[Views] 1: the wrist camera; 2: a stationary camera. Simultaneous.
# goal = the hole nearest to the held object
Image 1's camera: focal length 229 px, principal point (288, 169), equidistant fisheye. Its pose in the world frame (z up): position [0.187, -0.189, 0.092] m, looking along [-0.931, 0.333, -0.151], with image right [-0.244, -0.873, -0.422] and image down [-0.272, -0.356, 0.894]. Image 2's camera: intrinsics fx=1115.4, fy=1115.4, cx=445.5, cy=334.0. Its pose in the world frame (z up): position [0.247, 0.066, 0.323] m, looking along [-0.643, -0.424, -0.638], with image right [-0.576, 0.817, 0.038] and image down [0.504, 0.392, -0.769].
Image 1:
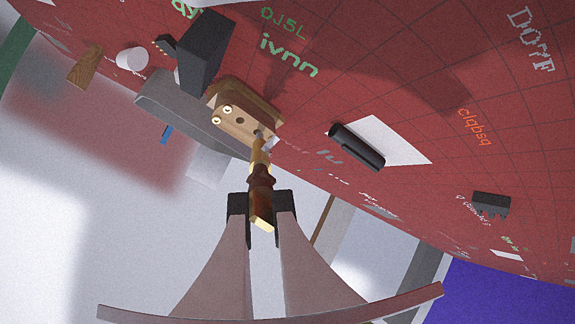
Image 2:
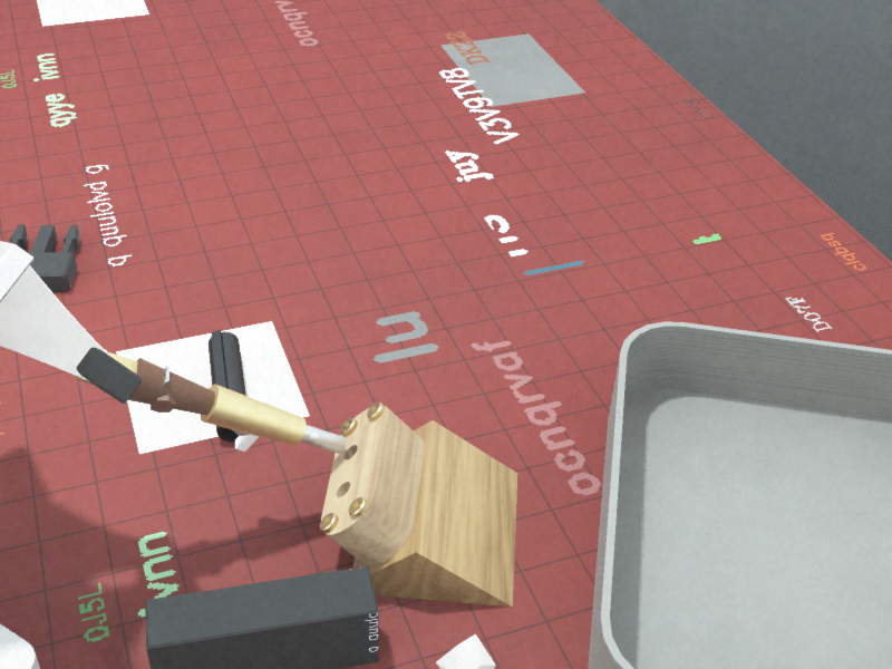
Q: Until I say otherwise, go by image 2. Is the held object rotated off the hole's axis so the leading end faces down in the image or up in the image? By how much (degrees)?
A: up, 20°
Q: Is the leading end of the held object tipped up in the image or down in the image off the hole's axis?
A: up
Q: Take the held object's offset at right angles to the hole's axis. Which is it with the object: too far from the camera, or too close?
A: Too far from the camera, 1.8 mm.
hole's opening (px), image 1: (257, 132)
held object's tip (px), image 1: (259, 135)
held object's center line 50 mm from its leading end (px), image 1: (260, 170)
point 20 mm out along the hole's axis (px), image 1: (257, 151)
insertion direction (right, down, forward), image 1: [-0.11, -0.78, 0.62]
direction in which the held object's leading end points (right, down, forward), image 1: [-0.12, -0.51, 0.85]
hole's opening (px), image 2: (350, 452)
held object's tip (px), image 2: (341, 445)
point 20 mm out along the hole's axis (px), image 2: (309, 417)
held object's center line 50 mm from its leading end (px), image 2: (206, 402)
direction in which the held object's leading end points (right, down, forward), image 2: [0.80, 0.32, 0.50]
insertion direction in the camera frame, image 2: [0.64, 0.62, 0.45]
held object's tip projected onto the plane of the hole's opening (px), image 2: (348, 451)
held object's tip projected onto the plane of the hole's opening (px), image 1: (259, 132)
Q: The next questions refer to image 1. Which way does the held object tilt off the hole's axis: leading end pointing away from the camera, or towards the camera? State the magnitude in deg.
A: away, 20°
